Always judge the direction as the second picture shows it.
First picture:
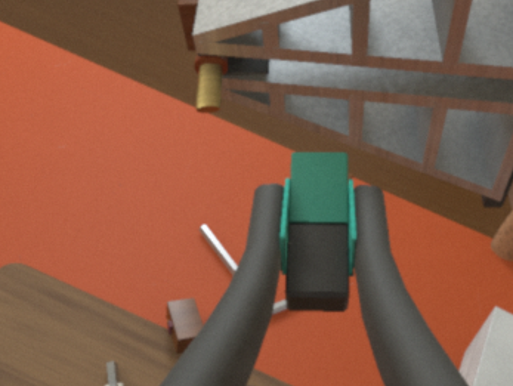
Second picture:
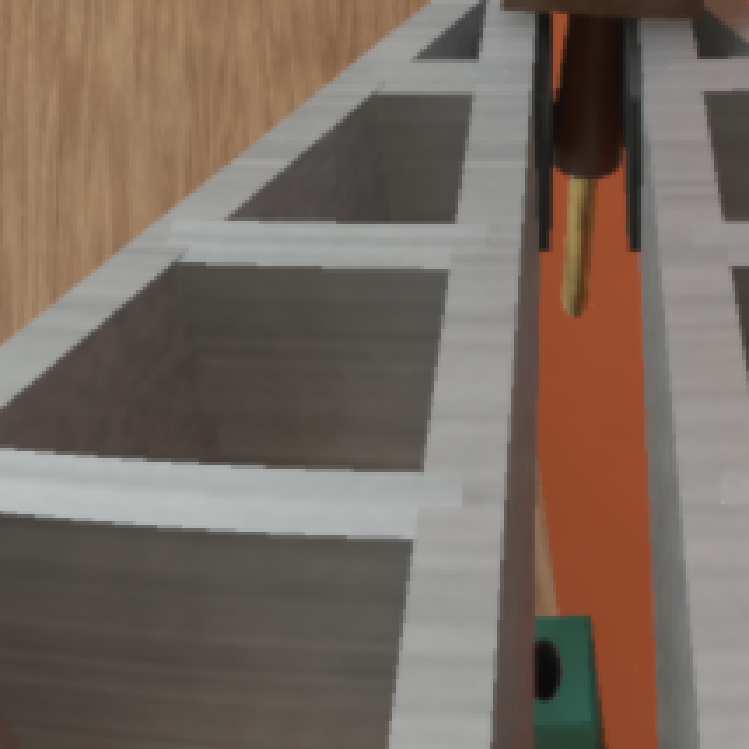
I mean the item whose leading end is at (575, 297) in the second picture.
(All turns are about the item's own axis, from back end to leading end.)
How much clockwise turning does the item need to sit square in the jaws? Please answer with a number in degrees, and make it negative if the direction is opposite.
0
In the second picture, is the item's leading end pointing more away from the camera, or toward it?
Away
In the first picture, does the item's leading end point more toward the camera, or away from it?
Toward
